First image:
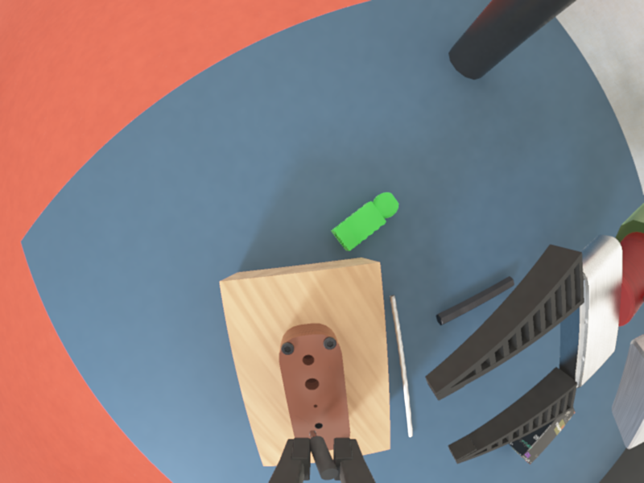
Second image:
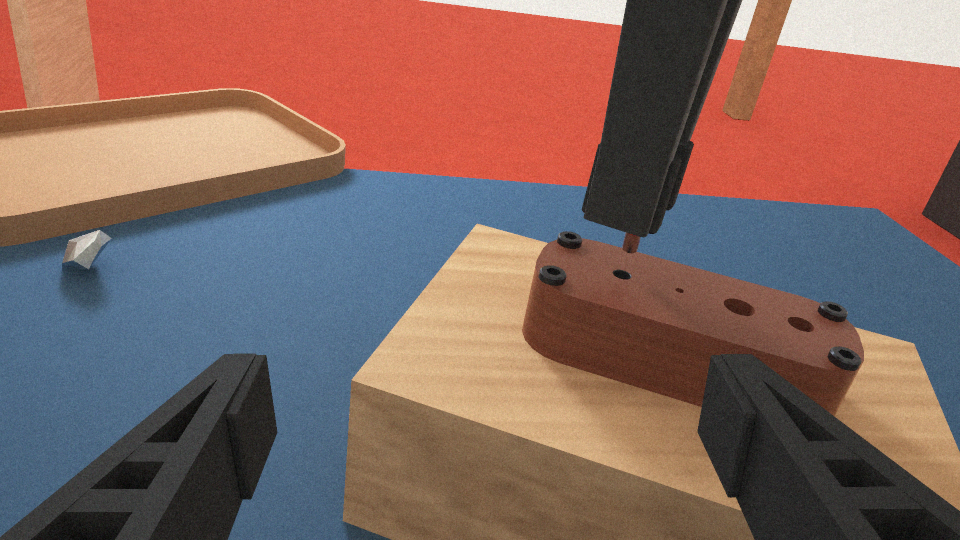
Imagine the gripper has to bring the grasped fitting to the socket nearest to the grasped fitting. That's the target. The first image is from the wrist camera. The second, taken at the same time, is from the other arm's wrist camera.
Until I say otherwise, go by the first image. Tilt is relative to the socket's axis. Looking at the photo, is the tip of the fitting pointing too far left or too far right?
It's pointing too far left.

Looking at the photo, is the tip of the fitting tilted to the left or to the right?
To the left.

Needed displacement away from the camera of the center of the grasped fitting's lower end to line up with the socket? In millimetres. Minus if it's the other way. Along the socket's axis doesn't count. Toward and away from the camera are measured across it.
0

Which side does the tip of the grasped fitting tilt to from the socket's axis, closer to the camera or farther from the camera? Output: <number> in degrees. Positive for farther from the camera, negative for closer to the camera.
-1
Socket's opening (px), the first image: x=318, y=425
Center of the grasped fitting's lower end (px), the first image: x=312, y=432
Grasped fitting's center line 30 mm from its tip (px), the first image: x=327, y=469
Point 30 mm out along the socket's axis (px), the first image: x=323, y=461
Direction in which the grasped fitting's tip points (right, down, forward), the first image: [-0.25, 0.00, 0.97]
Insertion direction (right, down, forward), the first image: [-0.08, 0.00, 1.00]
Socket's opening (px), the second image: x=622, y=274
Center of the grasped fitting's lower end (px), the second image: x=629, y=248
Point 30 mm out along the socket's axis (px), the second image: x=654, y=161
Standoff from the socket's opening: 5 mm
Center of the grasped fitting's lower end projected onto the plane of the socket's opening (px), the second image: x=624, y=267
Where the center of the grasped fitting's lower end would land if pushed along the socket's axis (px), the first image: x=311, y=426
